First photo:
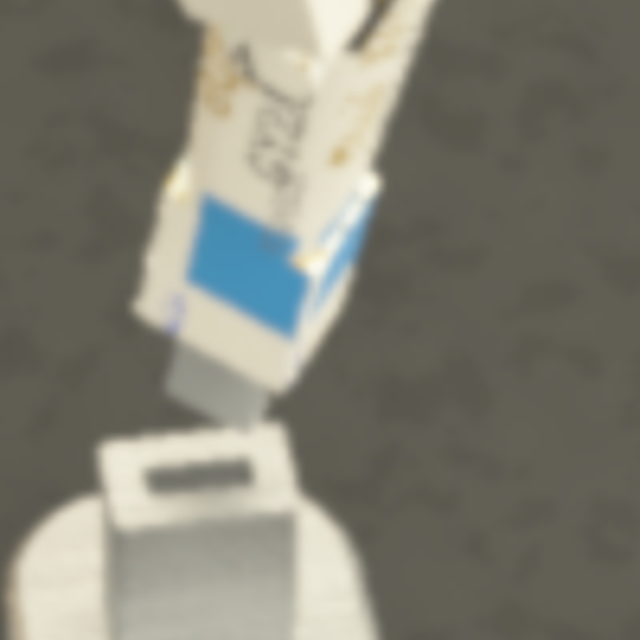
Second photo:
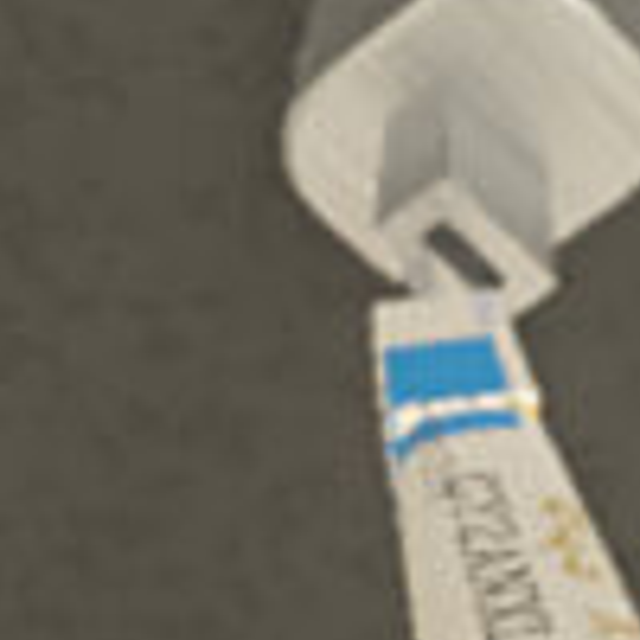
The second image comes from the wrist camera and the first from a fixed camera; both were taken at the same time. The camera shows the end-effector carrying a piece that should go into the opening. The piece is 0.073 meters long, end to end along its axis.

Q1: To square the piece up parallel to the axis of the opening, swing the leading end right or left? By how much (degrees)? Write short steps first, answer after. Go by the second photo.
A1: Leading end at x=418, y=298
30 mm back along its center line: x=471, y=478
If it were straight, that would be at x=401, y=573
The difference has a component of 65.5 px right
At about 15.93 px/mm, that's 65.5 / 15.93 = 4.1 mm
Its back end leans asin(4.1 / 30) = 8° that way, so its leading end points left
So: 8 degrees right
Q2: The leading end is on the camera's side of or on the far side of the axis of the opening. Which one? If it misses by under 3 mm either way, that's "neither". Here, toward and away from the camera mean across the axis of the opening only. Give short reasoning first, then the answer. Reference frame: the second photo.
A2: The second photo: leading end at x=418, y=298, opening at x=463, y=259
The first photo: leading end at x=212, y=404, opening at x=199, y=476
Let g be the gap along the axis, d the offset away from the second photo's camera, and s the offset to the right in the second photo
s ≈ -3.3 mm
In the second photo it looks 3.0 mm out along the axis: 0.57 g + 0.82 d + 0.02 s = 3.0
In the first photo it looks 0.9 mm across the axis (right is positive): -0.82 d - 0.57 s = 0.9
Solving: g = 3.7 mm, d = 1.2 mm
So: neither
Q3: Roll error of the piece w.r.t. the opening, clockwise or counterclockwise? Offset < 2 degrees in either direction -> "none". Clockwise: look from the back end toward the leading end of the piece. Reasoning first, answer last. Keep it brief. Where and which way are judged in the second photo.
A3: Across its leading end, its midline runs from x=406, y=299 to x=431, y=296
Matched to the opening, that would run from x=409, y=306 to x=427, y=289
So it's rolled about 38° clockwise
So: clockwise
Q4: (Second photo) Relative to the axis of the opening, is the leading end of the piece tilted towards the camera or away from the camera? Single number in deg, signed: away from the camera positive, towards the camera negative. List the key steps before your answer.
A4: If it were straight, the piece would be seen about 36° from end-on
It's seen about 23° from end-on
Its back end leans 36 - 23 = 13° towards the camera, so its leading end points away from the camera
So: 13
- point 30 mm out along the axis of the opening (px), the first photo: x=200, y=175
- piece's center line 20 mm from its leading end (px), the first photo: x=249, y=266
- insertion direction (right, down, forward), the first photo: [0.03, 0.73, 0.69]
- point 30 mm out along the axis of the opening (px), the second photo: x=455, y=521
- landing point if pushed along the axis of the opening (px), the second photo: x=420, y=269
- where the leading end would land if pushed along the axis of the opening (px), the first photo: x=212, y=440
